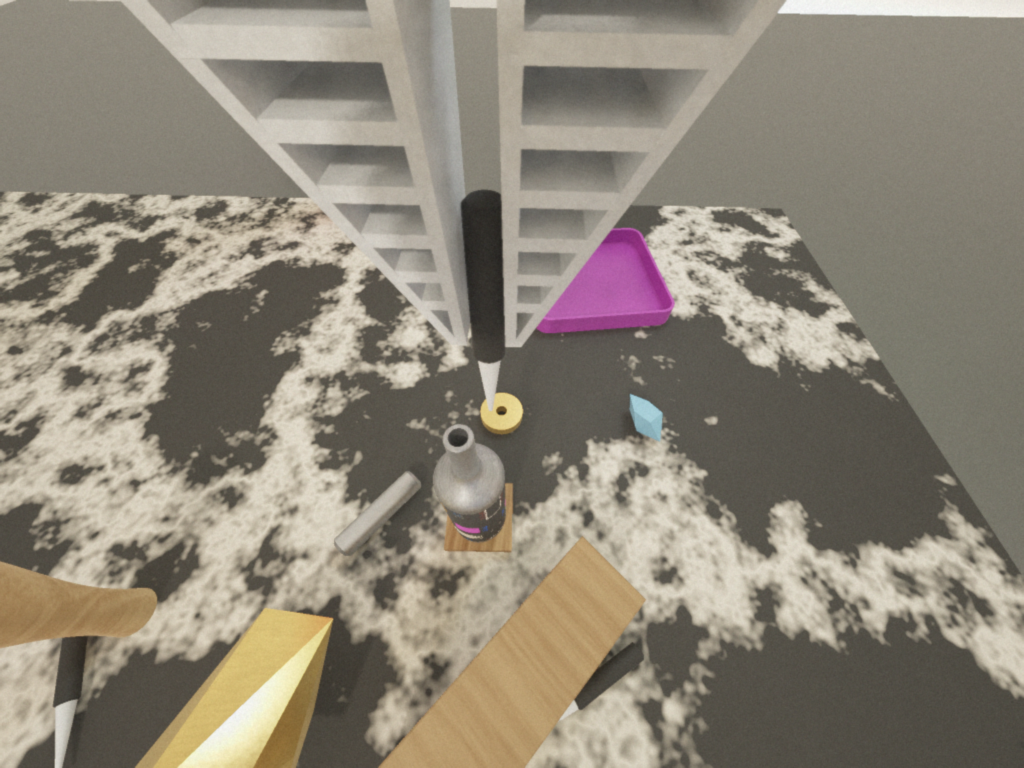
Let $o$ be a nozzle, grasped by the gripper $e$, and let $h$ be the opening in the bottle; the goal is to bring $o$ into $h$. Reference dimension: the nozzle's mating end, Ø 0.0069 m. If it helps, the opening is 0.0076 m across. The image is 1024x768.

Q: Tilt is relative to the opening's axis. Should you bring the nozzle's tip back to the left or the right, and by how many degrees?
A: The right, 2°

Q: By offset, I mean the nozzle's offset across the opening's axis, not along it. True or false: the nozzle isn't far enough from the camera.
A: False

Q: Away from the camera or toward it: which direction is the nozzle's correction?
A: Toward the camera.

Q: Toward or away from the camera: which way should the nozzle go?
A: Toward the camera

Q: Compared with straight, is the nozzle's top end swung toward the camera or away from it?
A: The top end is swung away from the camera.

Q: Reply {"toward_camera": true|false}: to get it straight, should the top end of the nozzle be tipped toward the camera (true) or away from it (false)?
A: {"toward_camera": true}

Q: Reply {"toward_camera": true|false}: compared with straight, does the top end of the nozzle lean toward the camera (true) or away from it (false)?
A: {"toward_camera": false}

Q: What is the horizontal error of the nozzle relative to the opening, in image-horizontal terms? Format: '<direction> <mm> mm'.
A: right 13.1 mm

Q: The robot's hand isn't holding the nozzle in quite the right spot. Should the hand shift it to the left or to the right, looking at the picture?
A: It should shift it to the left.
